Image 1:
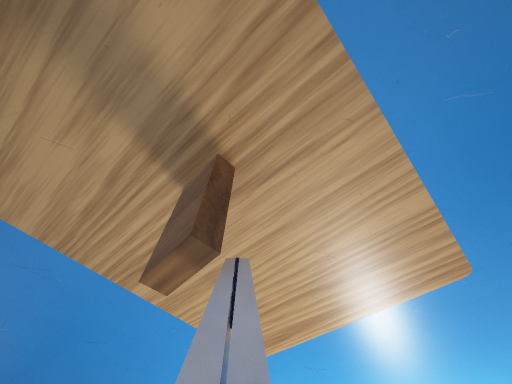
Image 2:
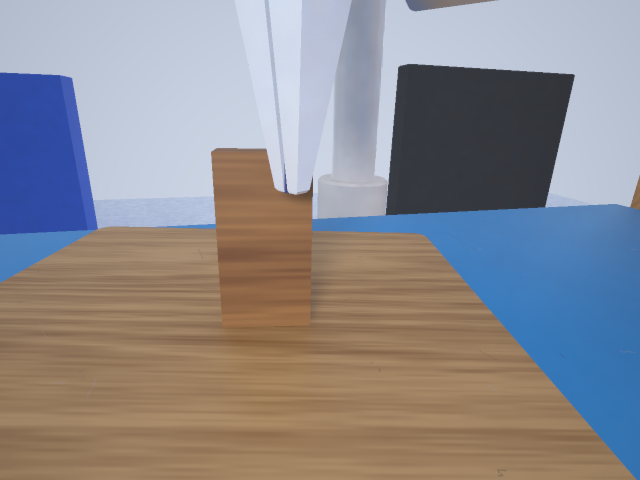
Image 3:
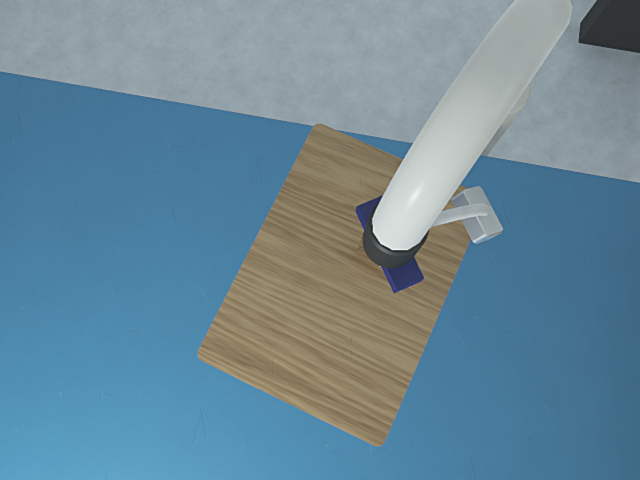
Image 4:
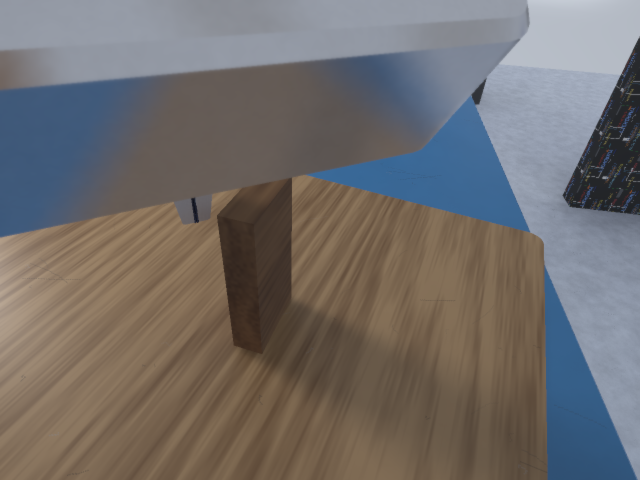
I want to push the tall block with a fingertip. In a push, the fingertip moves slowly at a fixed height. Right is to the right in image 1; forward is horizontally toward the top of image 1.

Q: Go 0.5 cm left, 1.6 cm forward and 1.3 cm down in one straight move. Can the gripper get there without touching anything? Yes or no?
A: No
